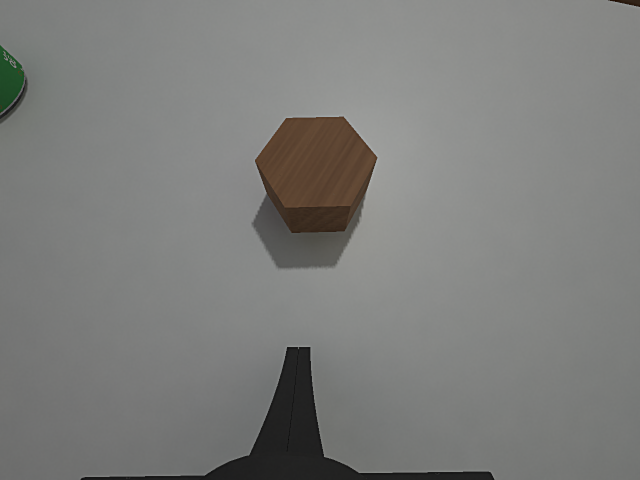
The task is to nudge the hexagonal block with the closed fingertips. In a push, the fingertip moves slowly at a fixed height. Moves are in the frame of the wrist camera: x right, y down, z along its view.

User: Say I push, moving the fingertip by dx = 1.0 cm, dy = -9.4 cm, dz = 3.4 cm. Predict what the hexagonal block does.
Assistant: It slides along with almost no turn.

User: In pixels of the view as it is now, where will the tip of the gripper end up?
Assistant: (318, 185)
